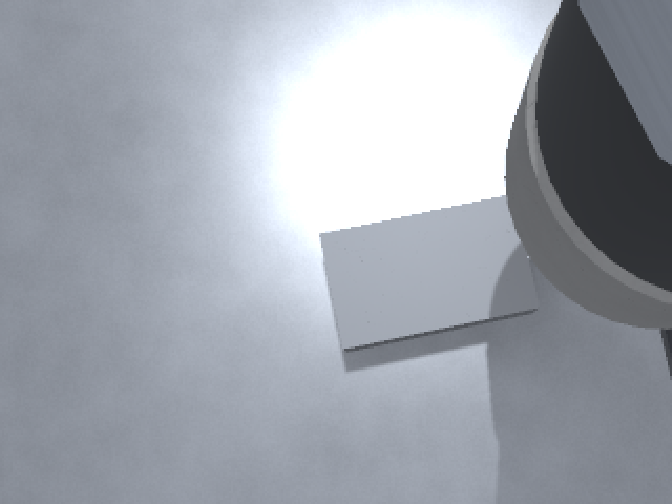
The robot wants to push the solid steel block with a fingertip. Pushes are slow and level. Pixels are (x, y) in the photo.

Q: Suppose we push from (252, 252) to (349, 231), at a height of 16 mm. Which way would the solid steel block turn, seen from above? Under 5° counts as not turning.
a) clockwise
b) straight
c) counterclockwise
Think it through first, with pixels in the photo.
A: In the photo, it goes mostly right.
The center of mass is at (428, 274).
The push's line passes above the center of mass.
Pushing right, above the center of mass, turns it clockwise.
Answer: a
